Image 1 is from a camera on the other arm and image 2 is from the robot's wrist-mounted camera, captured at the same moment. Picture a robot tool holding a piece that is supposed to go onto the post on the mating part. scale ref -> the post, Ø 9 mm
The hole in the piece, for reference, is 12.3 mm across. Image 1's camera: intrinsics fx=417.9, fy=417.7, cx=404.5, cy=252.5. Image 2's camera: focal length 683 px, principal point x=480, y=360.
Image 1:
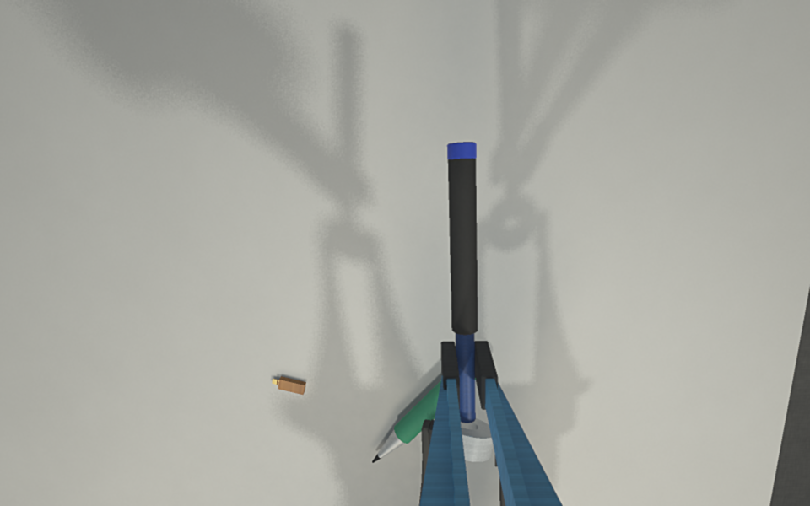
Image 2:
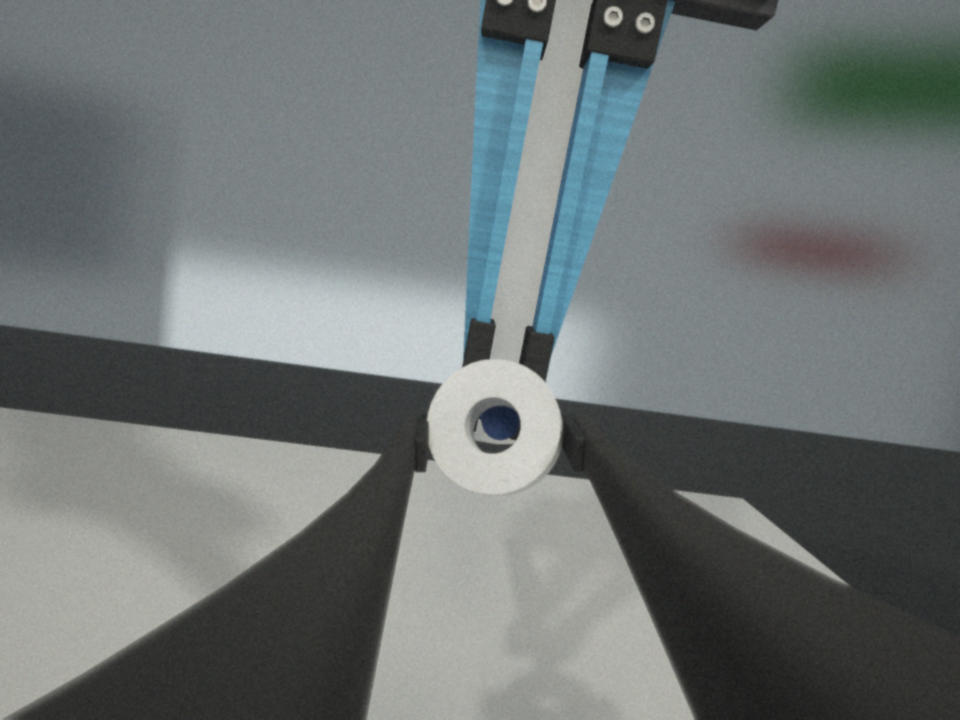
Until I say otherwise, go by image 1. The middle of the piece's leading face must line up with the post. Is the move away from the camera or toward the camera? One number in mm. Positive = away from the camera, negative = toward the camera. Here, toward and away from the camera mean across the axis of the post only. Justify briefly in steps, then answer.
Leading end at x=466, y=424, post at x=466, y=418
Gap along the axis ≈ 4.6 mm
Pushed straight on, it lands at x=466, y=415
Its miss has a component of 2.2 px away from the camera
Scale that way ≈ 1.15 px/mm
Offset = 2.2 / 1.15 = 1.9 mm
=> -1.9
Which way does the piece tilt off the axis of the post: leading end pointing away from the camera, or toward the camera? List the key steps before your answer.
Leading end at x=466, y=424
10 mm back along its center line: x=462, y=444
If it were straight, that would be at x=466, y=442
The difference has a component of 2.9 px toward the camera
At about 1.26 px/mm, that's 2.9 / 1.26 = 2.3 mm
Its tail end leans asin(2.3 / 10) = 13° that way, so its leading end points away from the camera
=> away
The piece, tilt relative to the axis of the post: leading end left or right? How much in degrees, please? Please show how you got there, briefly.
Leading end at x=466, y=424
10 mm back along its center line: x=462, y=444
If it were straight, that would be at x=466, y=442
The difference has a component of 4.3 px left
At about 2.04 px/mm, that's 4.3 / 2.04 = 2.1 mm
Its tail end leans asin(2.1 / 10) = 12° that way, so its leading end points right
=> right, 12°
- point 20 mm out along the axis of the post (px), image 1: x=466, y=454
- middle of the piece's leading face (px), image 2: x=499, y=431
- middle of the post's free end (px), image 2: x=500, y=421
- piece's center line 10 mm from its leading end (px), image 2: x=493, y=426
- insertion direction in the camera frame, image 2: [-0.02, -0.02, 1.00]
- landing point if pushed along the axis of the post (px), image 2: x=499, y=429
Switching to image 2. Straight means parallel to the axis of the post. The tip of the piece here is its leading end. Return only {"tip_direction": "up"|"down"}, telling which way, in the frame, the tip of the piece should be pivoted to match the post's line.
{"tip_direction": "up"}
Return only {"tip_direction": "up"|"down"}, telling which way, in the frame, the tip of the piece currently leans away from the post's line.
{"tip_direction": "down"}
